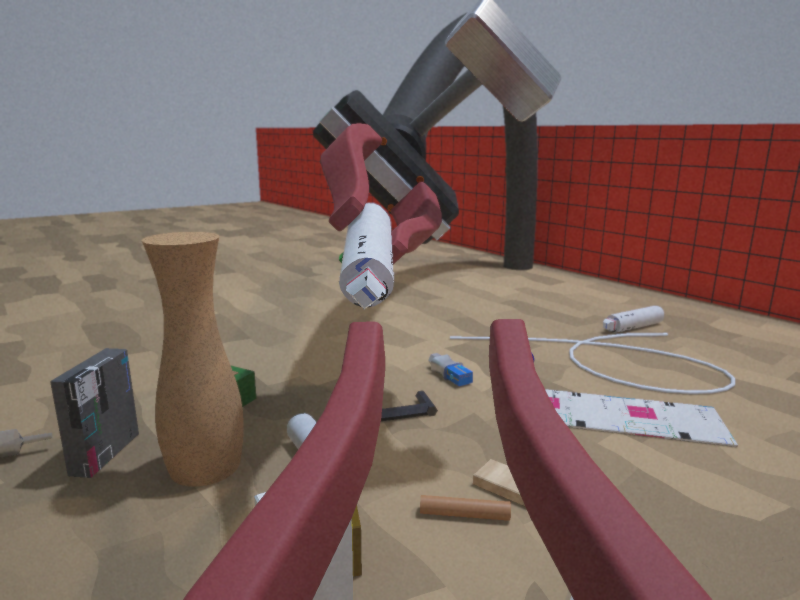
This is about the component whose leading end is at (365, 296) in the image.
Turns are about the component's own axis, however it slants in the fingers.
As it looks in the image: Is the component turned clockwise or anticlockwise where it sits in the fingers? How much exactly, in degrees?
clockwise, 6 degrees
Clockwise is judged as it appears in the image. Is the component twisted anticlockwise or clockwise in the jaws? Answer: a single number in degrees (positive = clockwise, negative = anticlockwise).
+6
